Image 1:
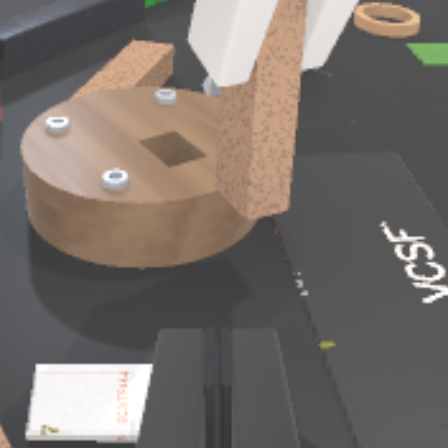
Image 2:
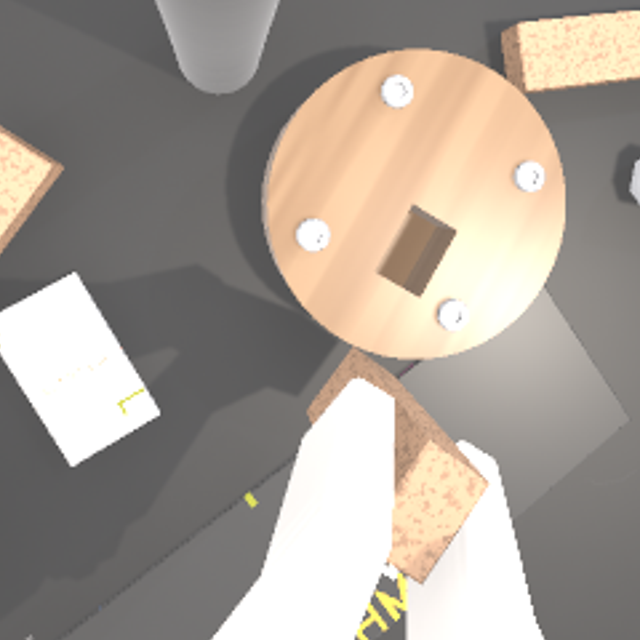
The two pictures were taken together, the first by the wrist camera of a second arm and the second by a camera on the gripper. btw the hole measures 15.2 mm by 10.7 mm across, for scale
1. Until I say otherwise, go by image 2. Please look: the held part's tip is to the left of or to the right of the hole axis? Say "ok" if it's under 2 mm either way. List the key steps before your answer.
Tip at (350, 392), hole at (416, 251)
Gap along the axis ≈ 0.4 mm
Pushed straight in, it lands at (350, 391)
Its miss has a component of 66.4 px to the left
Scale that way ≈ 5.06 px/mm
Offset = 66.4 / 5.06 = 13.1 mm
So: Left

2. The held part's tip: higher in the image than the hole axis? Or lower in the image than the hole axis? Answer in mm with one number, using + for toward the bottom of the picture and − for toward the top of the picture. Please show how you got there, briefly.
Tip at (350, 392), hole at (416, 251)
Gap along the axis ≈ 0.4 mm
Pushed straight in, it lands at (350, 391)
Its miss has a component of 137.2 px toward the bottom of the picture
Scale that way ≈ 5.17 px/mm
Offset = 137.2 / 5.17 = 26.5 mm
So: 26.5

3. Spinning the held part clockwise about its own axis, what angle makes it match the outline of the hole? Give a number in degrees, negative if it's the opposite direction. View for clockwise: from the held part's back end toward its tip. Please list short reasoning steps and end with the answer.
Across its tip, its midline runs from (328, 422) to (372, 362)
Matched to the hole, that would run from (332, 424) to (368, 360)
So it's rolled about 7° clockwise
So: -7
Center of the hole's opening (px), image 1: (172, 148)
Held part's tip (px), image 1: (251, 200)
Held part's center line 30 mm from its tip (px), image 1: (259, 74)
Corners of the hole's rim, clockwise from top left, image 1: (137, 141), (174, 130), (207, 156), (169, 167)
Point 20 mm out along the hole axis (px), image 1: (172, 72)
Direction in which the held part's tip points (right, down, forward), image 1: [-0.04, 0.82, 0.57]
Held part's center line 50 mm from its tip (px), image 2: (424, 511)
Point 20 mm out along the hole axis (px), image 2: (448, 262)
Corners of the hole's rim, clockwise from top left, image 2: (412, 203), (457, 230), (420, 298), (374, 271)
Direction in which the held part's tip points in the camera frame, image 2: [-0.25, -0.01, 0.97]
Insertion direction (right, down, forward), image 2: [-0.24, -0.01, 0.97]
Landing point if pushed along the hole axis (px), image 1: (250, 202)
